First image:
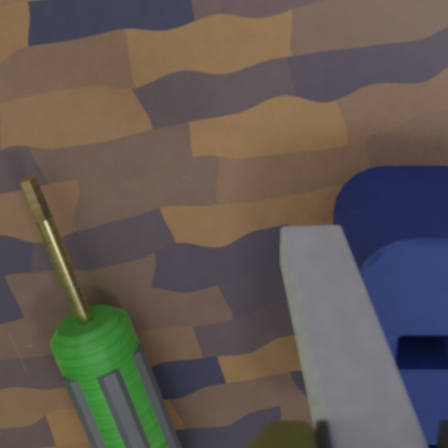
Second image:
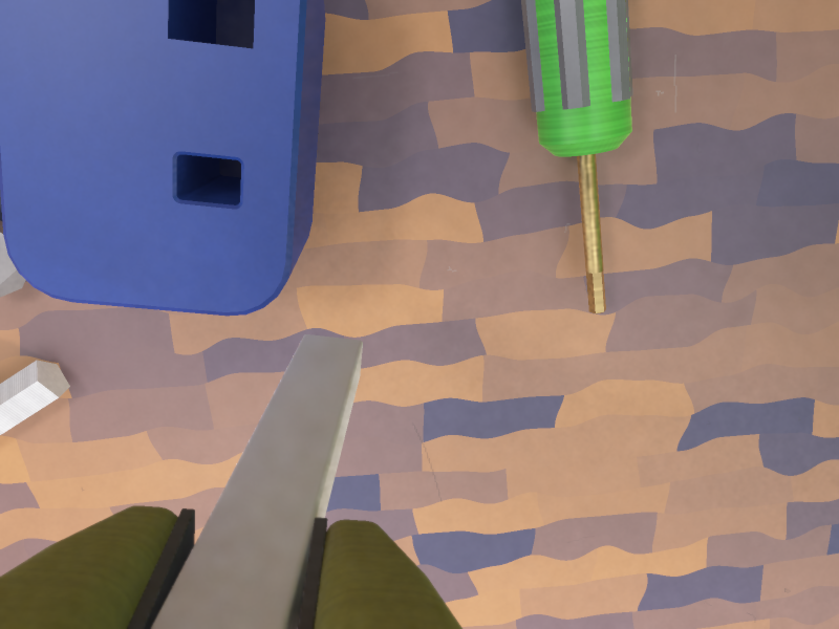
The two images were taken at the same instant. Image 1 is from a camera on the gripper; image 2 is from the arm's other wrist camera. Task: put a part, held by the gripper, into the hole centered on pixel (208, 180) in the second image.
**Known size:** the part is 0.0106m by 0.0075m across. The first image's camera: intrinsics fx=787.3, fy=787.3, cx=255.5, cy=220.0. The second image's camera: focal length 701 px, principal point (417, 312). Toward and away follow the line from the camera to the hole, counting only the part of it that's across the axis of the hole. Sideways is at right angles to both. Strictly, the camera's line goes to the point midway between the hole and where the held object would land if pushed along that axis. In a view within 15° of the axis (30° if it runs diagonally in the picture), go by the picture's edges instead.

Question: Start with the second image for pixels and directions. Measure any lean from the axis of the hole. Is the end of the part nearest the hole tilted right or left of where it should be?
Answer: right

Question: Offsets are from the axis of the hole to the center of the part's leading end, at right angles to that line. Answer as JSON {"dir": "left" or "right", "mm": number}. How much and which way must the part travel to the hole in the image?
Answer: {"dir": "left", "mm": 34}

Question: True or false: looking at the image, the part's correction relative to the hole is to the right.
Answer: False

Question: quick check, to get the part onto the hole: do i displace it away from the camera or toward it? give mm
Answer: toward the camera, 14 mm

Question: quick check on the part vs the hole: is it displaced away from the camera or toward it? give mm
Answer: away from the camera, 14 mm

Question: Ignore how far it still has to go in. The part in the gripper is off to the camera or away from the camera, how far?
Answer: Away from the camera, 14 mm.
